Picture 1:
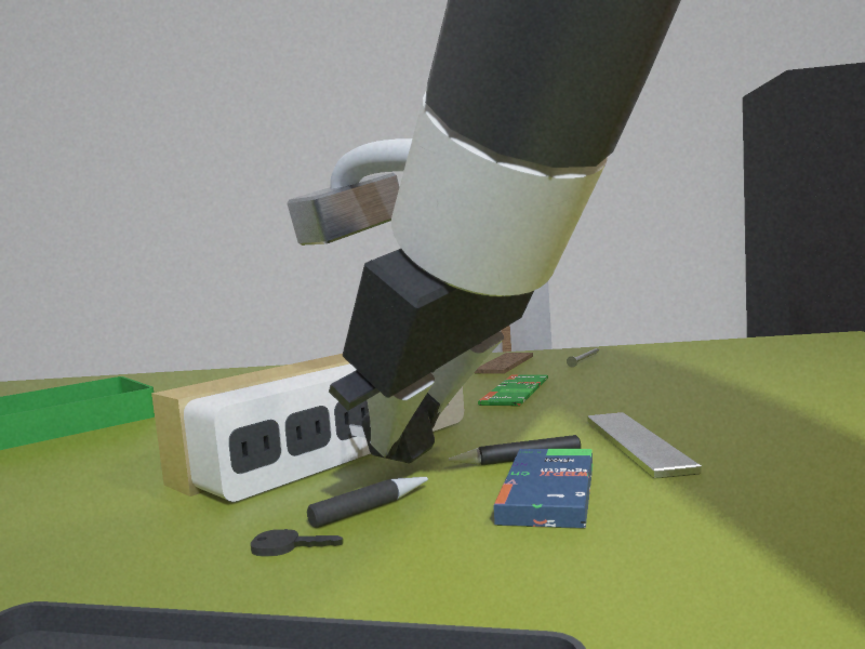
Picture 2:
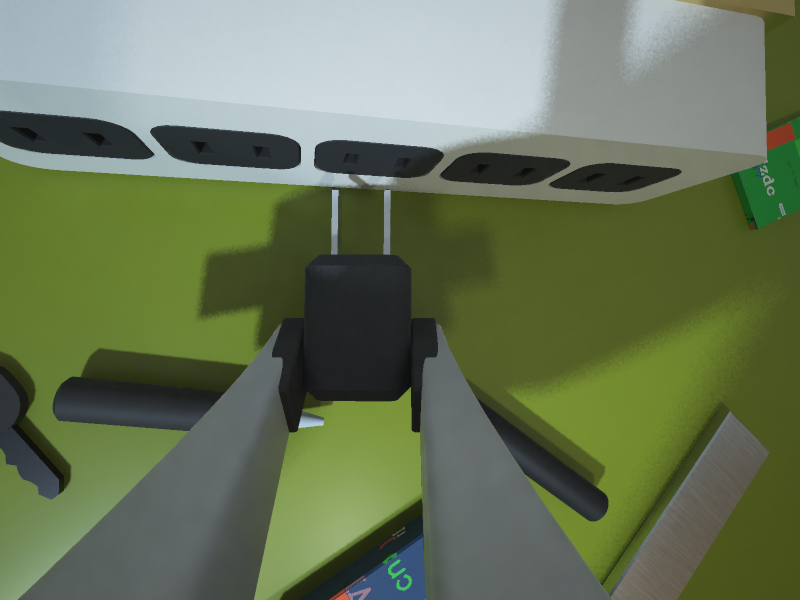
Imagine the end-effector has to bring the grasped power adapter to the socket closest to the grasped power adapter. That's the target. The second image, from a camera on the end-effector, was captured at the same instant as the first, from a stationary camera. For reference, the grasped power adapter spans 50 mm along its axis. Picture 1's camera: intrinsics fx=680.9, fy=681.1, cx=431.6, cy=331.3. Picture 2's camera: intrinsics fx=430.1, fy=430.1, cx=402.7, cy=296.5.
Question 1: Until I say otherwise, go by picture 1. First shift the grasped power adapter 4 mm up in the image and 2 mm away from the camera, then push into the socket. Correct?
No. Turn the grasped power adapter 13° clockwise, as seen from its tail end. Then make that move, and guide it straight in.
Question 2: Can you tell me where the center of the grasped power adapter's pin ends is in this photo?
(359, 424)
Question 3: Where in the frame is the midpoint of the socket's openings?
(355, 416)
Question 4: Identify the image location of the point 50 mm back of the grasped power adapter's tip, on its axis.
(419, 435)
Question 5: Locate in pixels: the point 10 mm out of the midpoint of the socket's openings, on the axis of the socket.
(366, 418)
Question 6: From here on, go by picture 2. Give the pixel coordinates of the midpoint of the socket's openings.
(376, 161)
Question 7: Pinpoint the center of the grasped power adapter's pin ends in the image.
(362, 192)
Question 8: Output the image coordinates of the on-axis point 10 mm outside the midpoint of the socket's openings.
(376, 202)
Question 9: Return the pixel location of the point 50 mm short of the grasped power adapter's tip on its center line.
(360, 393)
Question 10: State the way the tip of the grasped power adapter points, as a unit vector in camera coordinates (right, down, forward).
[0.01, -1.00, 0.05]
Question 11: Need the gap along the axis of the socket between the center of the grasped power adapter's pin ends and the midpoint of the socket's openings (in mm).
7 mm
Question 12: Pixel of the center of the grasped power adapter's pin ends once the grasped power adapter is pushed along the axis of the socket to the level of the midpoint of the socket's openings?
(362, 165)
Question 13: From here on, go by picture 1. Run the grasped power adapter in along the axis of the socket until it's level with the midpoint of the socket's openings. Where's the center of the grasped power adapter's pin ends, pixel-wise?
(351, 423)
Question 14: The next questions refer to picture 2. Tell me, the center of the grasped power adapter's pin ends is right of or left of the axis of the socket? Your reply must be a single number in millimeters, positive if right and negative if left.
-4
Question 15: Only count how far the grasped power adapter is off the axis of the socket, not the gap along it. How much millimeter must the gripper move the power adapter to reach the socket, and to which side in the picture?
4 mm to the right
